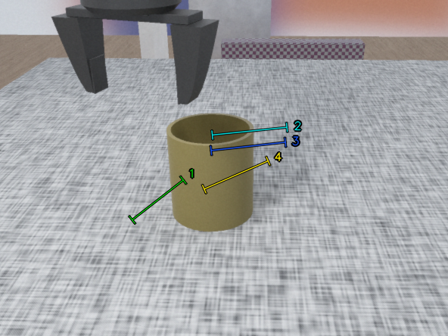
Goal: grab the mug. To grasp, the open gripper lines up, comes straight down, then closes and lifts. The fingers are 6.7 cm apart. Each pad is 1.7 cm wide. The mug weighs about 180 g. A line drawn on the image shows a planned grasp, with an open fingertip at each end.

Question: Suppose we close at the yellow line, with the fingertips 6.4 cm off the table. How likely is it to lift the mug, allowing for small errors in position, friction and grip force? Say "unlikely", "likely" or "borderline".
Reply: unlikely
